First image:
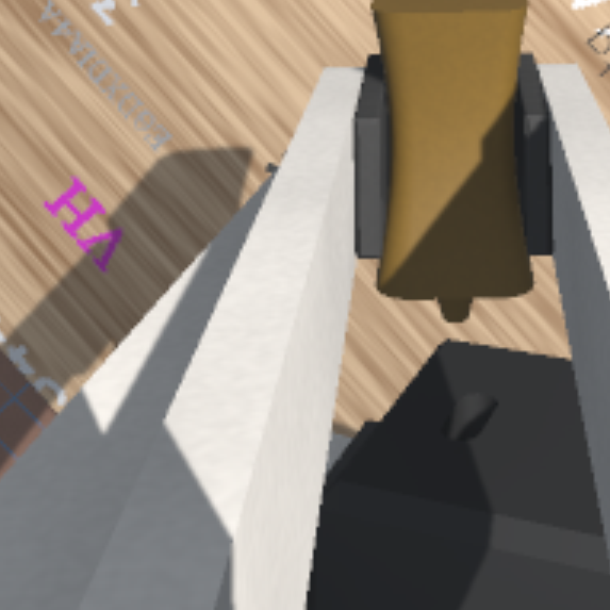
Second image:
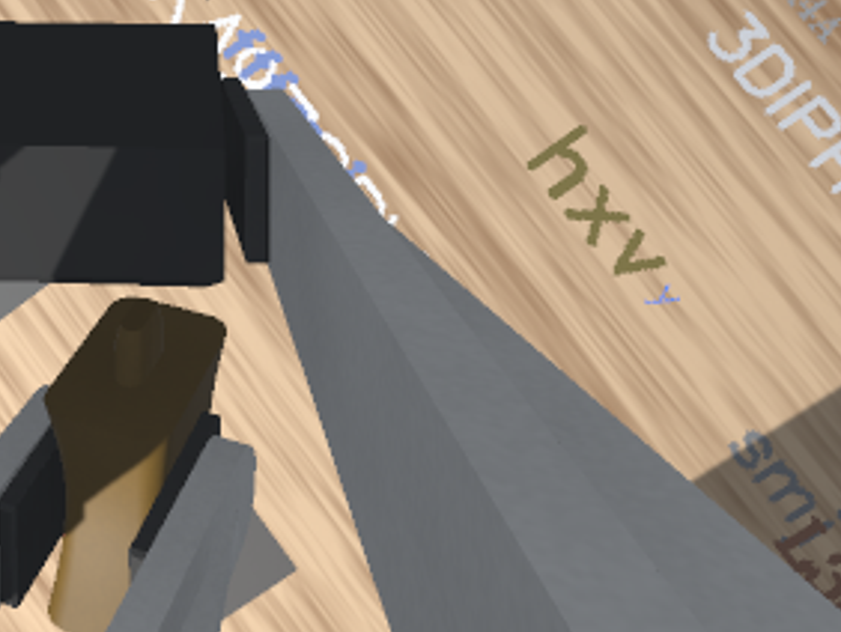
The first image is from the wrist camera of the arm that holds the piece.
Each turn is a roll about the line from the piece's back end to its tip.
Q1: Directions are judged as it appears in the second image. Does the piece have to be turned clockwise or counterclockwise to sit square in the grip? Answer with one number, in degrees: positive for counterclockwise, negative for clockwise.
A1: 0
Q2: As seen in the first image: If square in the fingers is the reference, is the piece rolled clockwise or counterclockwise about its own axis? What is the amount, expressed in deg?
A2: 0°
